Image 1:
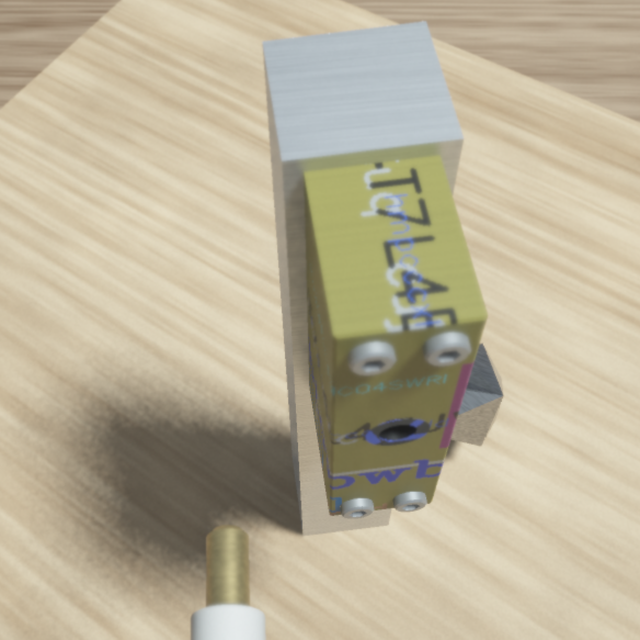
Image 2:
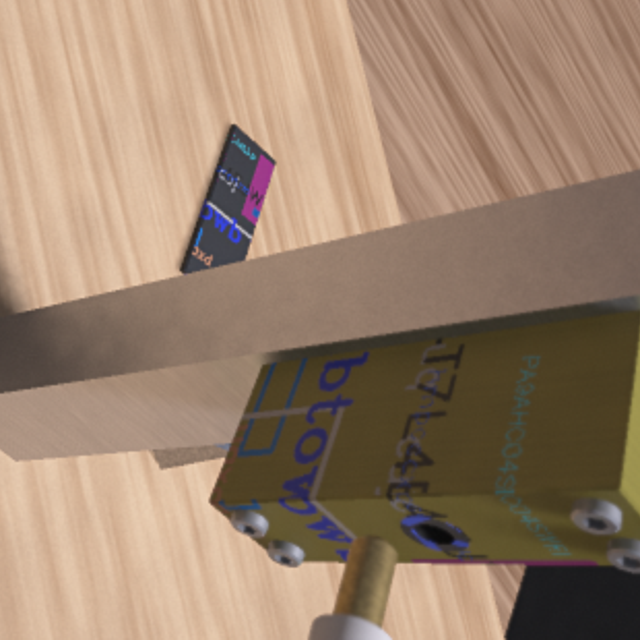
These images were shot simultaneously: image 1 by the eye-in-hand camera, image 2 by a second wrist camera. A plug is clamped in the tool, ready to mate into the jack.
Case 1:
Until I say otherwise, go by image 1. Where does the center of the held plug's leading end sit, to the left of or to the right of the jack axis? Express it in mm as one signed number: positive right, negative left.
-26.1
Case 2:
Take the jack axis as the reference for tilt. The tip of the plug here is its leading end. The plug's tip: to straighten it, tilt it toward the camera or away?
Toward, by 6.2°.
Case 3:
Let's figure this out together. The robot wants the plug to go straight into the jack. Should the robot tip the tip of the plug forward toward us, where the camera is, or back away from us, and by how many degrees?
Forward toward us, 6.2 degrees.
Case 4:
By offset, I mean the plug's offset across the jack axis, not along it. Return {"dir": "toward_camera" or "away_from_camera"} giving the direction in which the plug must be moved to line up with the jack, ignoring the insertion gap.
{"dir": "away_from_camera"}
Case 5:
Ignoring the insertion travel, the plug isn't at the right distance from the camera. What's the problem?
It's too close to the camera.
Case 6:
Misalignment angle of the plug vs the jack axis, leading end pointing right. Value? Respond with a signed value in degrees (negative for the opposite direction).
4.2
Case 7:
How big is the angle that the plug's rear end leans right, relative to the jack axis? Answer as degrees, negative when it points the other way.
-4.2
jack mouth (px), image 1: (397,432)
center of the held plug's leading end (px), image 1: (227,530)
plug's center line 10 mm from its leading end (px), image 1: (228,609)
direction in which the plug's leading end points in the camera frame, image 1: [-0.02, -0.75, 0.66]
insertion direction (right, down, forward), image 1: [-0.10, -0.80, 0.58]
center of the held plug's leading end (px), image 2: (375,544)
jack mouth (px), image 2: (434,534)
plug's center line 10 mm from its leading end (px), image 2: (355,628)
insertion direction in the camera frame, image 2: [0.31, -0.70, 0.64]
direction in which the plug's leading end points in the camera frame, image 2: [0.27, -0.62, 0.74]
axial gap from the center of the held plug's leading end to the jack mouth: 15.7 mm
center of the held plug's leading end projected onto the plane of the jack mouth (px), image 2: (409,424)
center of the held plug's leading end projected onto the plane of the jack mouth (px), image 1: (217,419)
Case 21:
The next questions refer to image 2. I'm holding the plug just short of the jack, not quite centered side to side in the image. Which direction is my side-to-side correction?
Rightward.
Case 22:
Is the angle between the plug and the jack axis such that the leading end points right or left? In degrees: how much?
left, 1.8°
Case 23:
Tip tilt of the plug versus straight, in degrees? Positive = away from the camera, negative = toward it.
+7.3°
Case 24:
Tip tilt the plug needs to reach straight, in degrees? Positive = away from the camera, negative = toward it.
-7.3°
